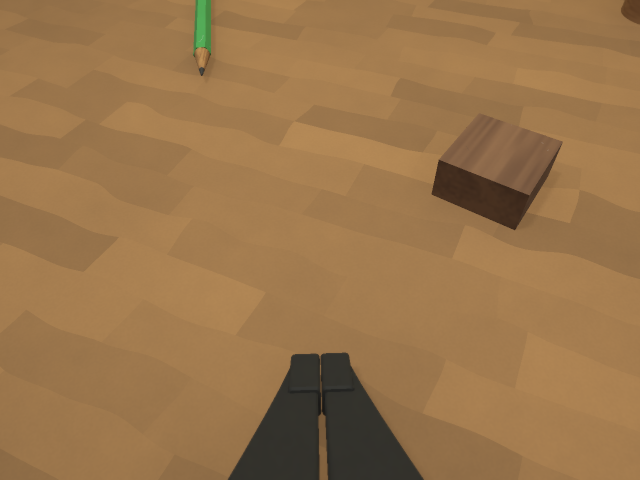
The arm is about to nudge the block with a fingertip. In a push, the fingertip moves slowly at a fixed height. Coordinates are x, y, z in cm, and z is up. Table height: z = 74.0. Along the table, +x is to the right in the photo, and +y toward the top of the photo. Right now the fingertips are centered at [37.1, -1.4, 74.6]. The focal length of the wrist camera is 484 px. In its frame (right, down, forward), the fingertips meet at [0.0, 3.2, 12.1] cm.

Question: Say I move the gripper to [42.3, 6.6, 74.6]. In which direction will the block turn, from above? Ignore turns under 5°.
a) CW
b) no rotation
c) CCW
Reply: a

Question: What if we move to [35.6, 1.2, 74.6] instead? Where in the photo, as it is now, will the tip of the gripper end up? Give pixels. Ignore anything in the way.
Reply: [268, 284]

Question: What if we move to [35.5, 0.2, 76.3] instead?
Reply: [255, 276]
